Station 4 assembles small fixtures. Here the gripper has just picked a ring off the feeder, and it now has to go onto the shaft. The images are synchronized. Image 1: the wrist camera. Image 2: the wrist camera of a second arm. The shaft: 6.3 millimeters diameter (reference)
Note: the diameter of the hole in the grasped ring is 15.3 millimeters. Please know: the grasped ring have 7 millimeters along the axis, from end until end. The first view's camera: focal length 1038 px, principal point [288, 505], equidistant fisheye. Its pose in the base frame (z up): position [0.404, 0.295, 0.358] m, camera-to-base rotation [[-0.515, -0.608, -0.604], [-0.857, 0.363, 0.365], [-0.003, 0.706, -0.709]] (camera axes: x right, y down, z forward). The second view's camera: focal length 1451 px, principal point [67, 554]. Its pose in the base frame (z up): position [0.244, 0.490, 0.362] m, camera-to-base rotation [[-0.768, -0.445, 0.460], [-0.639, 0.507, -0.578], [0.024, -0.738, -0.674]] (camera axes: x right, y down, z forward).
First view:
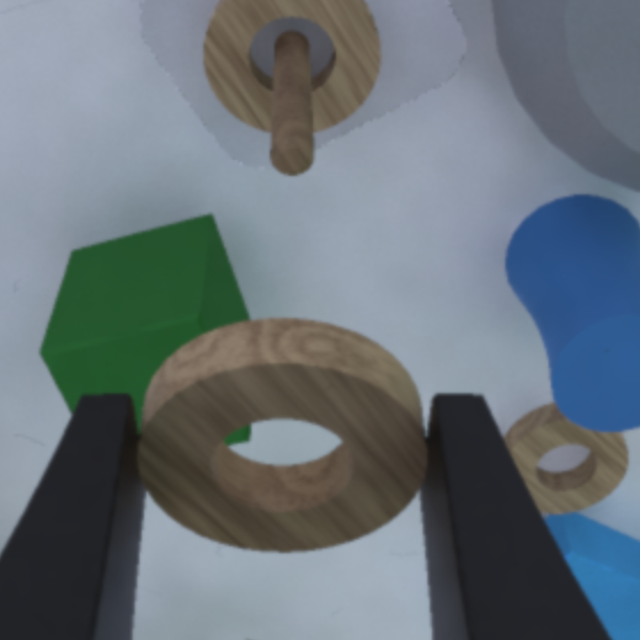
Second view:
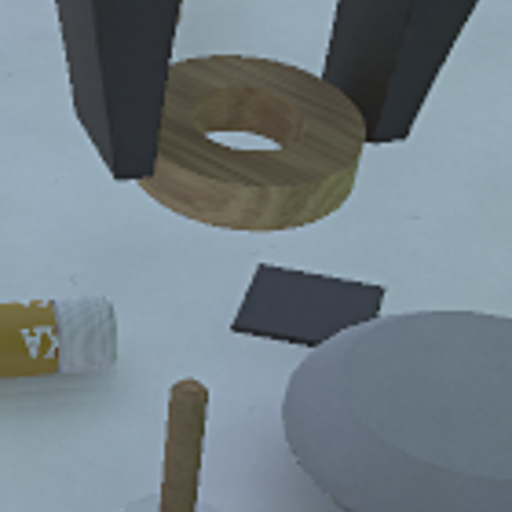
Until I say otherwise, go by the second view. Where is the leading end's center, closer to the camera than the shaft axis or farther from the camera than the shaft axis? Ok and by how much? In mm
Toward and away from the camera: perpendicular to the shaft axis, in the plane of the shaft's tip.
Closer, 9.9 mm
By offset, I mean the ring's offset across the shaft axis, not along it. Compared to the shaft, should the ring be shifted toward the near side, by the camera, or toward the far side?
Toward the far side, 9.9 mm.
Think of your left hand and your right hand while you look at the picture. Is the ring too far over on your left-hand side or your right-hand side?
It's too far over on the right-hand side.
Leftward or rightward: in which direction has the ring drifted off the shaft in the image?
Rightward
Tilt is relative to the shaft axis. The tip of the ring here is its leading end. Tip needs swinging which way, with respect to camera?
Toward the camera.
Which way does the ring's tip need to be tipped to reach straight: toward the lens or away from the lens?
Toward the lens, by 6.0°.
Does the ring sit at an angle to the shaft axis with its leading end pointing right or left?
Left
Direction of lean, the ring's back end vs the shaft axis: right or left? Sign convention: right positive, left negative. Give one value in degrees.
+3.2
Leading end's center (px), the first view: [282, 420]
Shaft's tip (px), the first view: [292, 160]
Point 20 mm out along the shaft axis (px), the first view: [292, 229]
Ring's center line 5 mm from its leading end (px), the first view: [282, 454]
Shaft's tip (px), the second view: [189, 385]
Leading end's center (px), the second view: [239, 162]
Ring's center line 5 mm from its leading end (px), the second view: [245, 130]
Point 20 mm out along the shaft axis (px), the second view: [200, 278]
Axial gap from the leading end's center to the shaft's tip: 44.4 mm
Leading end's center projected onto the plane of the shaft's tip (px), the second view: [209, 424]
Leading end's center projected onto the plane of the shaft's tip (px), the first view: [284, 224]
